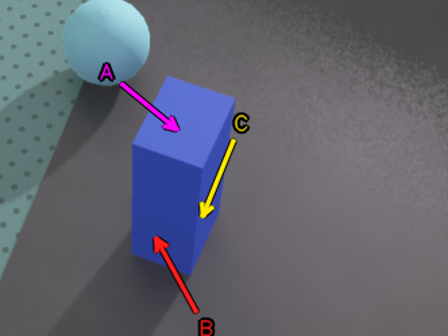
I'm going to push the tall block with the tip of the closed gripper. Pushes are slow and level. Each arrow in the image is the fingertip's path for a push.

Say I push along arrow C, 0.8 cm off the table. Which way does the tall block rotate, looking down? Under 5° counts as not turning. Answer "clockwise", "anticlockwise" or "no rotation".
clockwise
